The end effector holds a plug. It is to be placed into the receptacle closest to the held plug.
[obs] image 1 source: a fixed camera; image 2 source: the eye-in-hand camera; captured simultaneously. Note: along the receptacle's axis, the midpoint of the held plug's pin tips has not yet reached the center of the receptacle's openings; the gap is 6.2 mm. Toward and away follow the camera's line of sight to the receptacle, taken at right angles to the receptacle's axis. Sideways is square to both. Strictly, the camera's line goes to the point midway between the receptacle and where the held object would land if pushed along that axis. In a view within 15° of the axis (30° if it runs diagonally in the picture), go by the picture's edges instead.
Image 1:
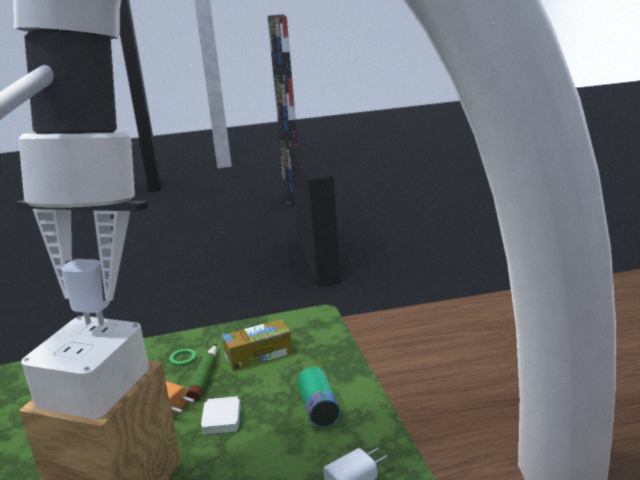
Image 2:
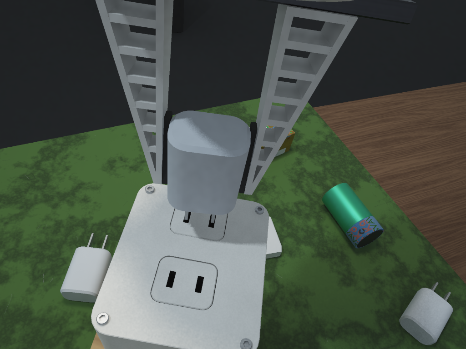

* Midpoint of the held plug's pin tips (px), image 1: (95, 324)
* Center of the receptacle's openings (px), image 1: (98, 329)
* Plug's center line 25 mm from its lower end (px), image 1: (89, 298)
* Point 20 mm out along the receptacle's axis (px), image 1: (93, 308)
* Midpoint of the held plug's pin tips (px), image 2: (199, 216)
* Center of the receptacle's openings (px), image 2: (199, 218)
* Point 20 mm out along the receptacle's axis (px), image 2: (202, 195)
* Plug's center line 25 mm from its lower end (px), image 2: (203, 184)
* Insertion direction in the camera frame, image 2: [-0.14, 0.64, 0.76]
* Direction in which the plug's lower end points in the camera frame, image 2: [-0.14, 0.64, 0.76]
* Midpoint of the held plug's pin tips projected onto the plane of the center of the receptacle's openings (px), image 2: (199, 223)
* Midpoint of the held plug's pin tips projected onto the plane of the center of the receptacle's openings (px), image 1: (96, 330)

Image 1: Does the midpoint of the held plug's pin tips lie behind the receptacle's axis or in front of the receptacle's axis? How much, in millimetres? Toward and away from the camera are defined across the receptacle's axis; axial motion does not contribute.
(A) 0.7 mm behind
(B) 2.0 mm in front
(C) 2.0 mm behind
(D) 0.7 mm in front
B

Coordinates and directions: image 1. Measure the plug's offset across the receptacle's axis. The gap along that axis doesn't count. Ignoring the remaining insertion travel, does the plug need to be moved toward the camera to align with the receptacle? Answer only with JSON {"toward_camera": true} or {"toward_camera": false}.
{"toward_camera": false}

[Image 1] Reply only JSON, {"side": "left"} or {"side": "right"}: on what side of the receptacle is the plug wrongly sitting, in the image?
{"side": "left"}

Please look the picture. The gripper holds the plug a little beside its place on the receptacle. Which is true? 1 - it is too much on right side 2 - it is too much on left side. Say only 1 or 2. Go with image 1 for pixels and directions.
2
